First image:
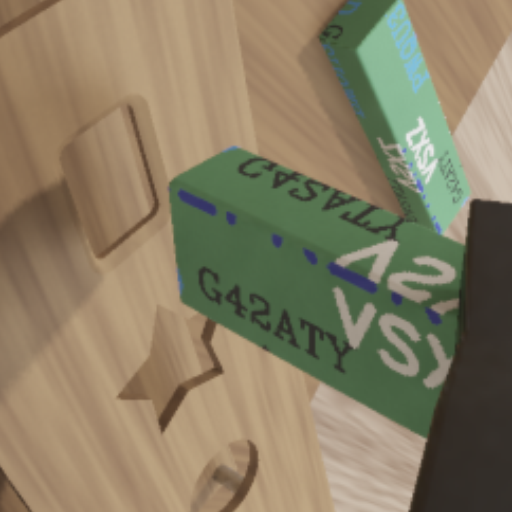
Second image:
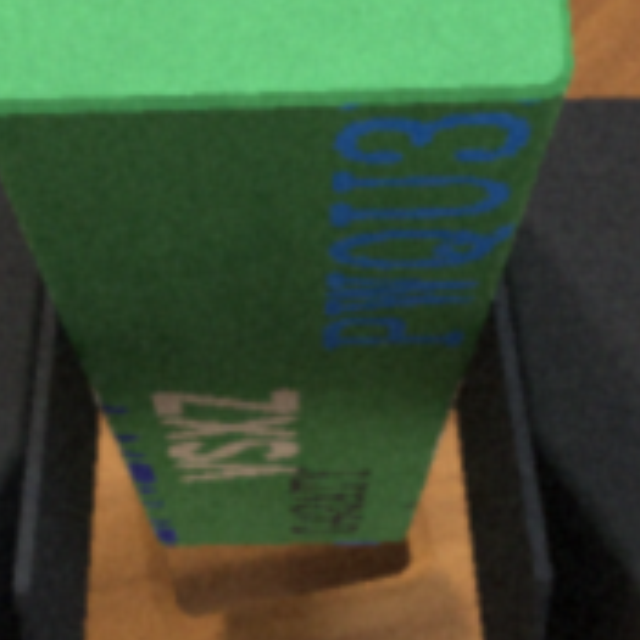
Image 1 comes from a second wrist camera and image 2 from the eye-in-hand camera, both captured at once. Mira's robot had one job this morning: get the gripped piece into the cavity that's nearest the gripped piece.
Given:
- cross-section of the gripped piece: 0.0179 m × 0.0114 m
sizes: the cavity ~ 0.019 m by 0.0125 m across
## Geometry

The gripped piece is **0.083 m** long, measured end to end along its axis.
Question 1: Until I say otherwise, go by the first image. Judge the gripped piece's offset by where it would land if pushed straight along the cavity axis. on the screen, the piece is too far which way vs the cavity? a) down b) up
b
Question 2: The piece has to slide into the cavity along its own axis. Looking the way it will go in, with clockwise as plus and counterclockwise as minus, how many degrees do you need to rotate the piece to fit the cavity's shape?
-10.6°
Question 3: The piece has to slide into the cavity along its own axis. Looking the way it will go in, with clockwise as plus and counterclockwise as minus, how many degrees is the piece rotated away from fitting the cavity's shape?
+10.6°
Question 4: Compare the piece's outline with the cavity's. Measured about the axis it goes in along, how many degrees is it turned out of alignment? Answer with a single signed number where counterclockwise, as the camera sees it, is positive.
-10.6 degrees
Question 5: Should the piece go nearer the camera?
Yes
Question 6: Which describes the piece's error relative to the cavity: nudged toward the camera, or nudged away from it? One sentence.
It's nudged away from the camera.
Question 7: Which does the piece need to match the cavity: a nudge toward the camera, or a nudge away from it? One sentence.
It needs a nudge toward the camera.
